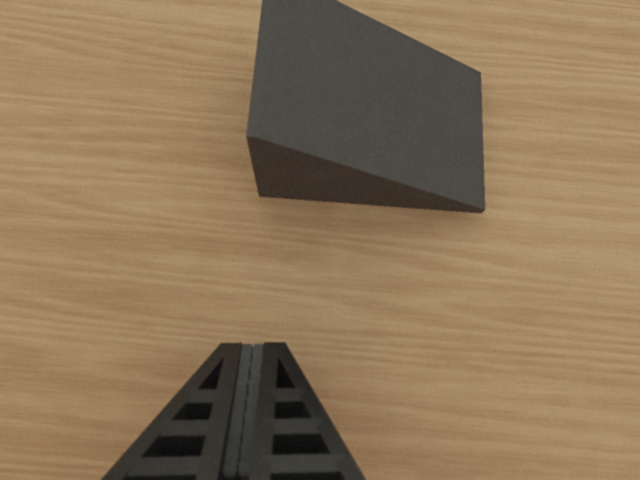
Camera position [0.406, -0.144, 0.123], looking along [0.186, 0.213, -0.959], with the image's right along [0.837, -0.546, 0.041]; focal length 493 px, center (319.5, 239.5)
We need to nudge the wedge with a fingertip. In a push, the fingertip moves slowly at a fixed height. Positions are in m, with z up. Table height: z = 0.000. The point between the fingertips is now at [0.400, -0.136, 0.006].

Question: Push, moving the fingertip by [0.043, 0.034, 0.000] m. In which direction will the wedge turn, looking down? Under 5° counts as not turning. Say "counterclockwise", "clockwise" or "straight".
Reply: straight

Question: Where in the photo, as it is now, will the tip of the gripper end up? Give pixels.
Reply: [331, 162]

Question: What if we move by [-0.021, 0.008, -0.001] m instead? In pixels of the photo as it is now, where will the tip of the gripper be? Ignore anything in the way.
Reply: [155, 391]

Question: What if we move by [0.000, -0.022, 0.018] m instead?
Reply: [307, 468]
